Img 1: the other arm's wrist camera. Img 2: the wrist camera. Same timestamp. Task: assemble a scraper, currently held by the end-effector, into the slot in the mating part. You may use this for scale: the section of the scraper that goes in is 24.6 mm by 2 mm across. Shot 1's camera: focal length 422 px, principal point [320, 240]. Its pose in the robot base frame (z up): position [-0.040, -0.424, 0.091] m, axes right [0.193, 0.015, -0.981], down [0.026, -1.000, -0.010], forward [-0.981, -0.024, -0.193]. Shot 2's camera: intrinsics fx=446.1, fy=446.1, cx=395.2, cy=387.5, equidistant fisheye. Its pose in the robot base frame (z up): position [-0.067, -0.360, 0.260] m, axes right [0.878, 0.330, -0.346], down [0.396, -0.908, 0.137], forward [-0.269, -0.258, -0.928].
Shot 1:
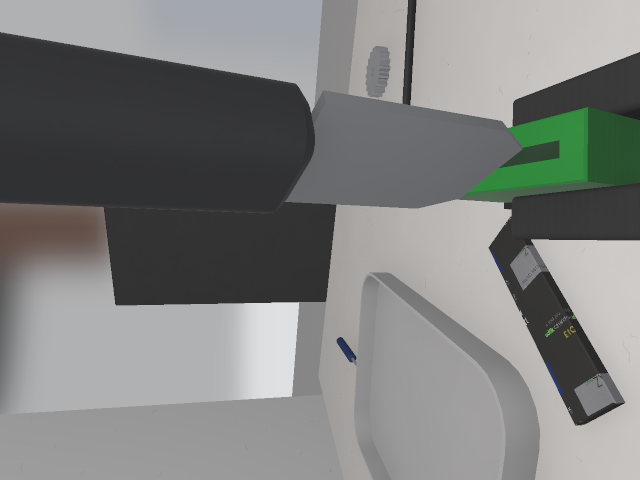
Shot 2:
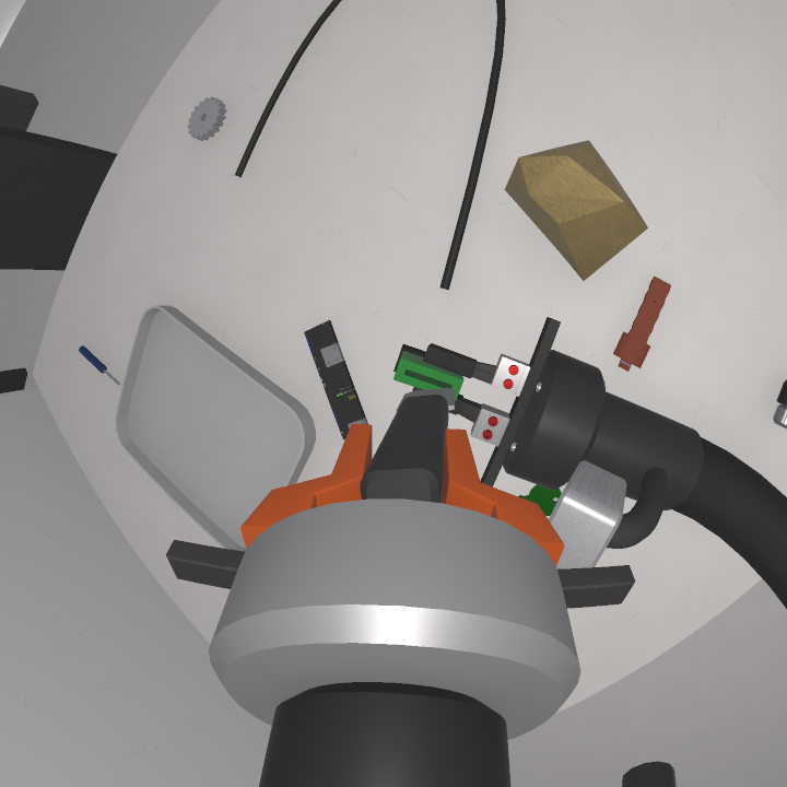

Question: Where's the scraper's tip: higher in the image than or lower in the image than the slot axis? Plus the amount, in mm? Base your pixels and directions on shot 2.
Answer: lower, 4 mm

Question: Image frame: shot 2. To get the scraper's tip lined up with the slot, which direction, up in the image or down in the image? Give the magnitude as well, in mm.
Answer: up, 4 mm

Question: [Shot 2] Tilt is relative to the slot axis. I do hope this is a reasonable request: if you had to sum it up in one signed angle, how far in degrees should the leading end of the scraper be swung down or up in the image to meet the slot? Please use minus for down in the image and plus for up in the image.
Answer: +2°

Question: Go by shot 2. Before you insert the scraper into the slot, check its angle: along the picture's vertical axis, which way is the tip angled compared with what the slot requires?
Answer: Down

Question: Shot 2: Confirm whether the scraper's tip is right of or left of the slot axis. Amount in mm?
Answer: right, 1 mm

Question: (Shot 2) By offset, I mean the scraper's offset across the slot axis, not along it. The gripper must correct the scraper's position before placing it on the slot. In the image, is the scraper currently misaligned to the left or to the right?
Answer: To the right

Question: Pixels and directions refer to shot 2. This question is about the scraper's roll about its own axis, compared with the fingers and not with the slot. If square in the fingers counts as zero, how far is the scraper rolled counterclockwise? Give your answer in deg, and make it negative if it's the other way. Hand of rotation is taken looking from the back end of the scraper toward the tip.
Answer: 10

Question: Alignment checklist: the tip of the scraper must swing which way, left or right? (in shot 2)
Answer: left

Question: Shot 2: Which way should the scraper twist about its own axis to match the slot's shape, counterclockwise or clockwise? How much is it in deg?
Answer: clockwise, 26 deg
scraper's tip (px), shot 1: [487, 173]
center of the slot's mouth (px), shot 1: [496, 160]
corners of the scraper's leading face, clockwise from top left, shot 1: [458, 194], [520, 144], [522, 149], [459, 198]
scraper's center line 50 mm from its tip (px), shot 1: [216, 146]
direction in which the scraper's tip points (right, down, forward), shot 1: [0.91, 0.01, 0.40]
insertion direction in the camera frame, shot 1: [0.89, 0.00, 0.46]
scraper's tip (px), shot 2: [430, 390]
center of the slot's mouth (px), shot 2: [428, 379]
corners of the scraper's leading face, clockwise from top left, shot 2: [414, 390], [447, 387], [447, 389], [414, 392]
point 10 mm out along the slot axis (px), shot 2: [428, 384]
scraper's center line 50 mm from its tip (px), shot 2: [422, 417]
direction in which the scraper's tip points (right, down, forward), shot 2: [0.14, -0.21, 0.97]
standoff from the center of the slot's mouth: 6 mm
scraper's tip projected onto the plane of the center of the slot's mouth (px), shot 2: [431, 387]
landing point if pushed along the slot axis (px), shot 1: [507, 176]

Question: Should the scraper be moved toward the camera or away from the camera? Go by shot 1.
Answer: away from the camera

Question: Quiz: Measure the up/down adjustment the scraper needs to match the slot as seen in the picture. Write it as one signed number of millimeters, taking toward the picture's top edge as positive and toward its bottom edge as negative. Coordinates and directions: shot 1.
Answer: +3 mm

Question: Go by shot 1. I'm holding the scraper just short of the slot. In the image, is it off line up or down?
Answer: down
